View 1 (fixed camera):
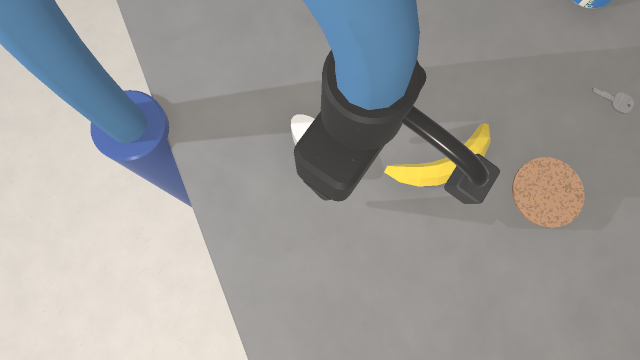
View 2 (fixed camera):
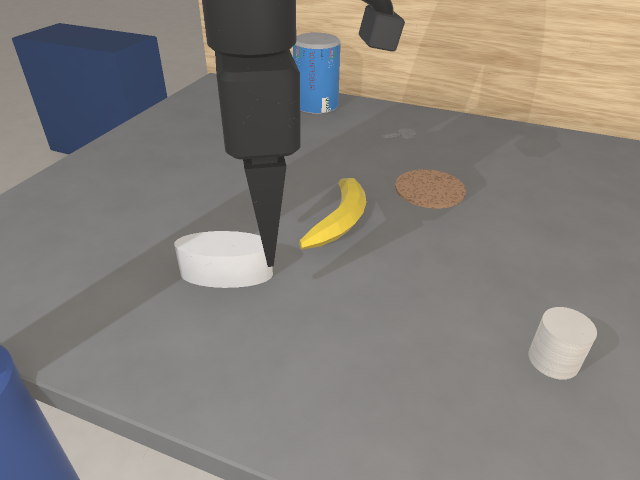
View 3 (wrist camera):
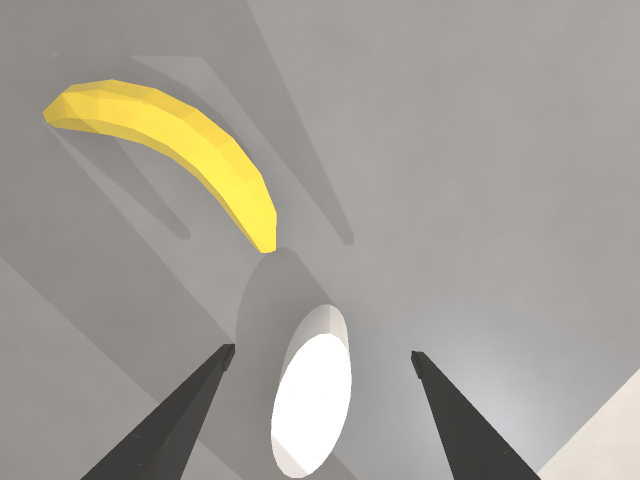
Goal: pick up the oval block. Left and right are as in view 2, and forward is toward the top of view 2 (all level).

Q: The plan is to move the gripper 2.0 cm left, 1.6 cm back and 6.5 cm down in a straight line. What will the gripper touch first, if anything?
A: The table
